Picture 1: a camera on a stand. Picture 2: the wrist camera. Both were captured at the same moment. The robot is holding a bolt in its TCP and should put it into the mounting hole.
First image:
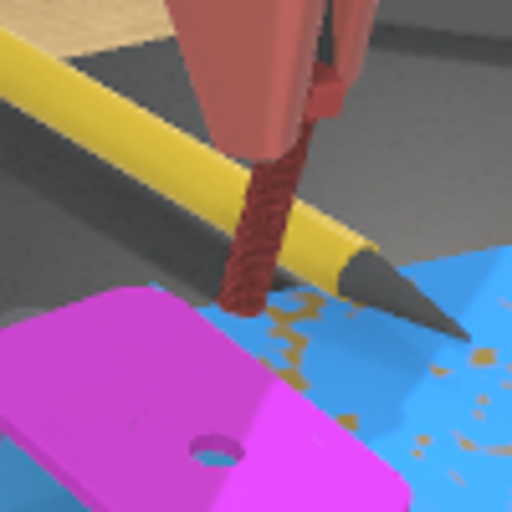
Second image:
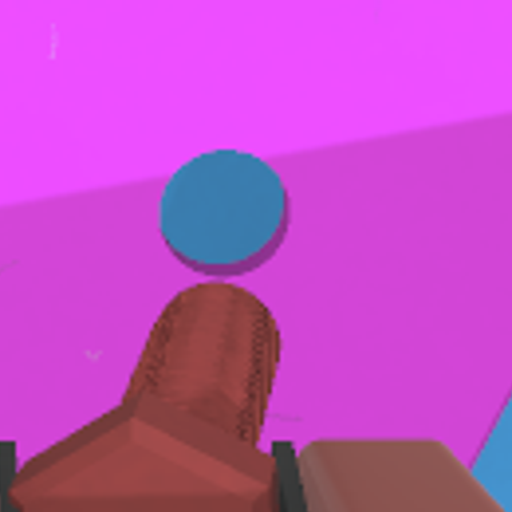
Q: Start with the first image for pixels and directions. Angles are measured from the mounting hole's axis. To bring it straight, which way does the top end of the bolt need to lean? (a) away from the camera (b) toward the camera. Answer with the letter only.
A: b

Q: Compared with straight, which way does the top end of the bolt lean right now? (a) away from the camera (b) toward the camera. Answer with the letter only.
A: a

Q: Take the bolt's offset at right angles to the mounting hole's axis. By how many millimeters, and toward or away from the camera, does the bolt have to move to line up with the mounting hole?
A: 2.6 mm toward the camera.

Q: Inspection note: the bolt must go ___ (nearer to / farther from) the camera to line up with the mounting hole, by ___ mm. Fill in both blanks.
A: Nearer to, 2.6 mm

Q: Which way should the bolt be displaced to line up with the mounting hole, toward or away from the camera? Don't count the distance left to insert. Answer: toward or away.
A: toward

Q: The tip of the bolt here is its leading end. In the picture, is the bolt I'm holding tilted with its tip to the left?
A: Yes

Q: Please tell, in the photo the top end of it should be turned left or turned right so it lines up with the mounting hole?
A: left

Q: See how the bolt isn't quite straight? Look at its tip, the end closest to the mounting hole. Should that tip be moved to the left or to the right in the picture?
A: Right
